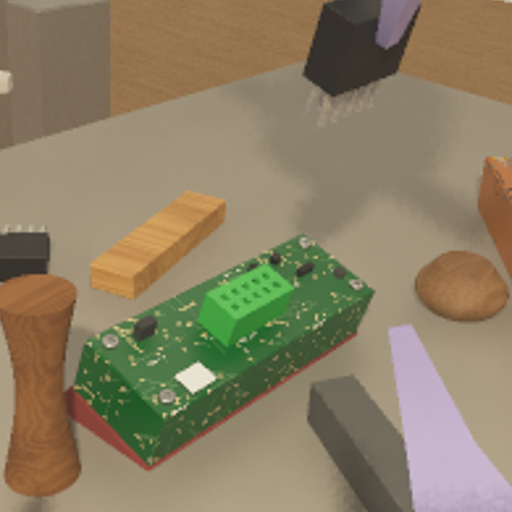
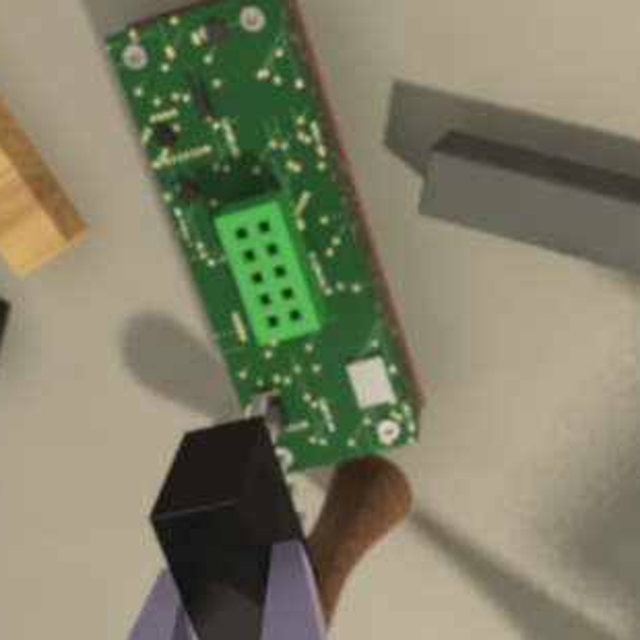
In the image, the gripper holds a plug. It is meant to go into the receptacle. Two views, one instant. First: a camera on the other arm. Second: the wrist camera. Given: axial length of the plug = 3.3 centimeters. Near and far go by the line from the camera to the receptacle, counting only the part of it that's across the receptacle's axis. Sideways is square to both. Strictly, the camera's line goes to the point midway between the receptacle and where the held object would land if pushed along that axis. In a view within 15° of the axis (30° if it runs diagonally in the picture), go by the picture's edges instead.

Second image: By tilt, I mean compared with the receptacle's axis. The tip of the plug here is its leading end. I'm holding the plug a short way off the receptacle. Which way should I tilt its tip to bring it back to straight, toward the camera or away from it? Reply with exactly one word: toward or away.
away

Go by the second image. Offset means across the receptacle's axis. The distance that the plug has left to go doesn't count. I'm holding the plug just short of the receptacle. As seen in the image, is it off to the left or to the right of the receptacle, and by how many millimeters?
To the right, 12.8 mm

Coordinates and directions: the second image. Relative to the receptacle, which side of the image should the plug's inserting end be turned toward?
Right

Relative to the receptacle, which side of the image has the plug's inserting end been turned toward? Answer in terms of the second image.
Left

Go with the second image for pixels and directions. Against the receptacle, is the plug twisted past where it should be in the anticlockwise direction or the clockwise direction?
clockwise

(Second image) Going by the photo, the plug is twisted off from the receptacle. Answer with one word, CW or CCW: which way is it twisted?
CW
